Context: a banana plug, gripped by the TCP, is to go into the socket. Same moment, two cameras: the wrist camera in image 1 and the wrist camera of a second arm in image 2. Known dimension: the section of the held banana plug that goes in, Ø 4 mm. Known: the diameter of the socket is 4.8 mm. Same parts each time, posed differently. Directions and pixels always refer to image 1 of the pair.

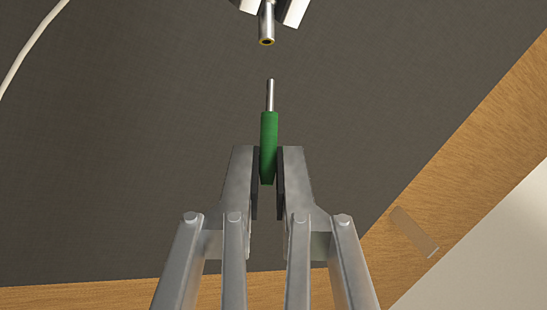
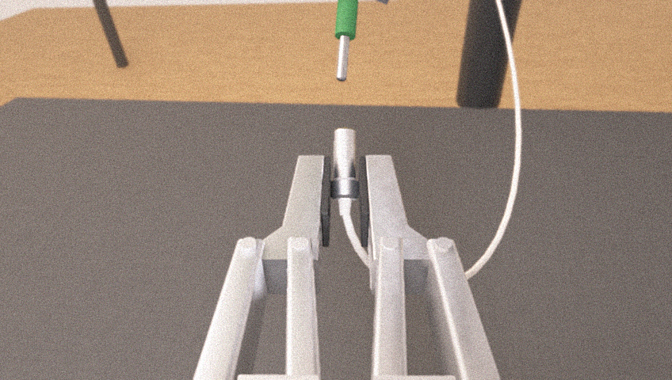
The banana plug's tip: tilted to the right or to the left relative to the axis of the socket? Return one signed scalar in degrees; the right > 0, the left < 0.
3
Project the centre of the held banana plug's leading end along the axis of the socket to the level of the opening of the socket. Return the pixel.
(270, 41)

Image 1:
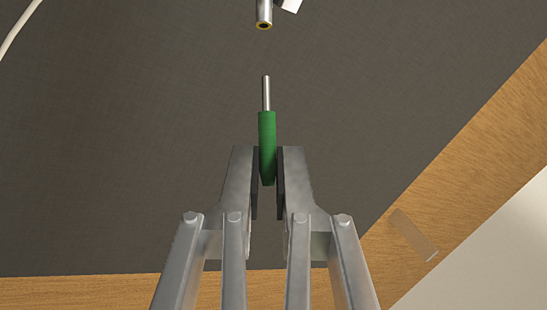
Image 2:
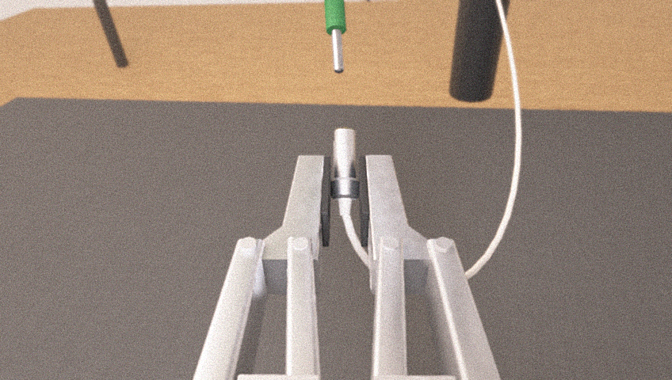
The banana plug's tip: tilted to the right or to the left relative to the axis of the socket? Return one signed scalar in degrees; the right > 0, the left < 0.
-2
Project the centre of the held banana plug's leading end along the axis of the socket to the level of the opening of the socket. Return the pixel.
(266, 27)

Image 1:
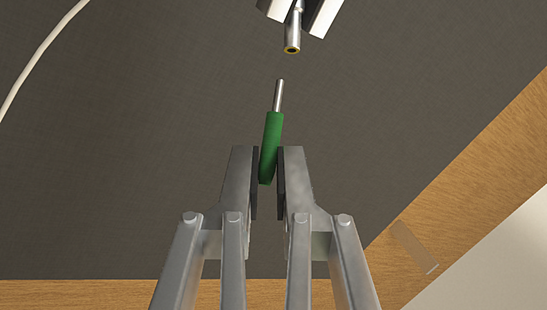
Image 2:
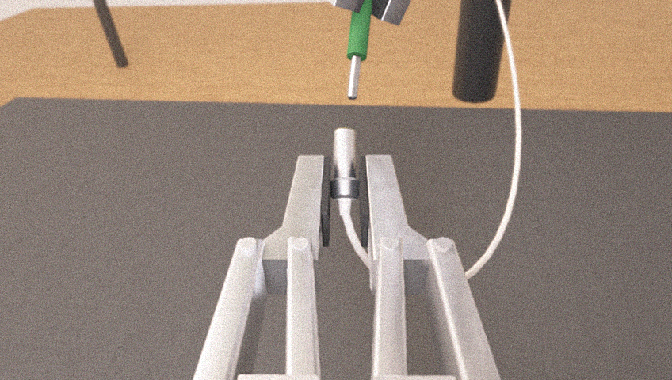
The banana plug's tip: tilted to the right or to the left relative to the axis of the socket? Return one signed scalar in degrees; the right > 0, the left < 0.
6
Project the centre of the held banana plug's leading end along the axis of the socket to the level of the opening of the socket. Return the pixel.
(281, 51)

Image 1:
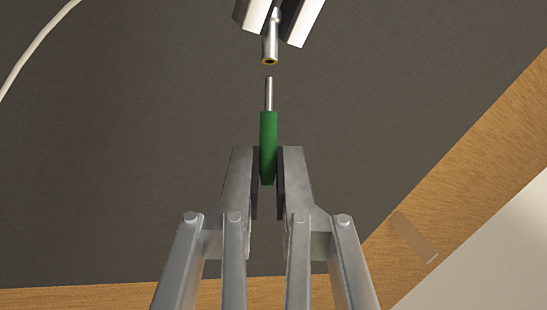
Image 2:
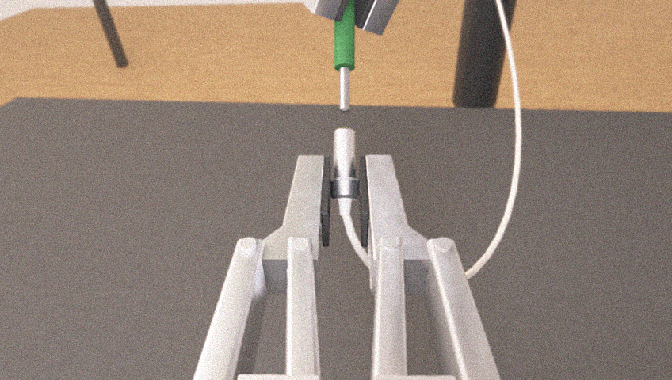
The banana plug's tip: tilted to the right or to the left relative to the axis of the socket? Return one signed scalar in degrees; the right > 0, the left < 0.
0
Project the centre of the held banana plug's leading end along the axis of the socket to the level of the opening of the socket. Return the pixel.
(269, 61)
